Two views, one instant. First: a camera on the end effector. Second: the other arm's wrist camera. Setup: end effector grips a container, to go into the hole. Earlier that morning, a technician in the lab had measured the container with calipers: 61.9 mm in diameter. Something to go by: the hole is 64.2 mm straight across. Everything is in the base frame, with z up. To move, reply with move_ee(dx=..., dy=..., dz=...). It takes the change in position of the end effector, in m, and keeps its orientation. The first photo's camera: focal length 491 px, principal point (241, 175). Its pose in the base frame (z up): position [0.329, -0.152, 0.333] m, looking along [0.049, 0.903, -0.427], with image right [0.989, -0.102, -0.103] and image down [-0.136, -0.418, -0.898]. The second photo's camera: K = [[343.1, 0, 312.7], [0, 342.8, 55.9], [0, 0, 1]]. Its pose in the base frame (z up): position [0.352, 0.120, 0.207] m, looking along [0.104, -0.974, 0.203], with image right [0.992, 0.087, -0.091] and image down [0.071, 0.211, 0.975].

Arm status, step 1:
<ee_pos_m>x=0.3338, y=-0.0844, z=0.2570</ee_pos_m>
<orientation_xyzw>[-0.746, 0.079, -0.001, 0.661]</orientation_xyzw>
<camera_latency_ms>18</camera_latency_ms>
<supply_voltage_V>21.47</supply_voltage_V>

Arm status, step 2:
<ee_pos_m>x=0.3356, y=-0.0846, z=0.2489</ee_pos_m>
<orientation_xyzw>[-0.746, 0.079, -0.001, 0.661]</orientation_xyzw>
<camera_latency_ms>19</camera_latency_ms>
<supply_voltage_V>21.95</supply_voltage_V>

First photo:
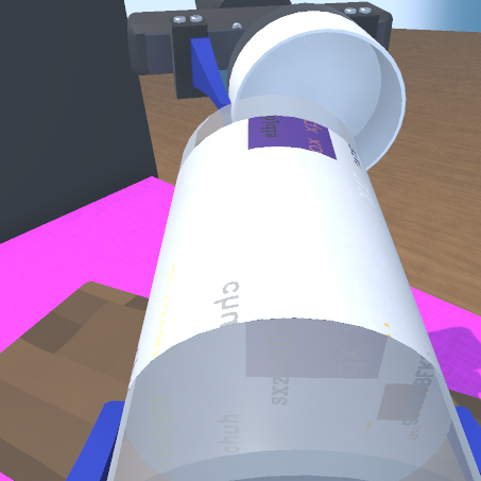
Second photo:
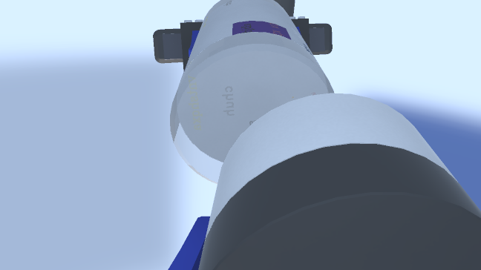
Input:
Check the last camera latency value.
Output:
19 ms
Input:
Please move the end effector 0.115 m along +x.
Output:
move_ee(dx=0.1150, dy=0.0000, dz=0.0000)
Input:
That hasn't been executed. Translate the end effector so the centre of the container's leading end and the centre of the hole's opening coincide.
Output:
move_ee(dx=0.0239, dy=0.0246, dz=0.0103)
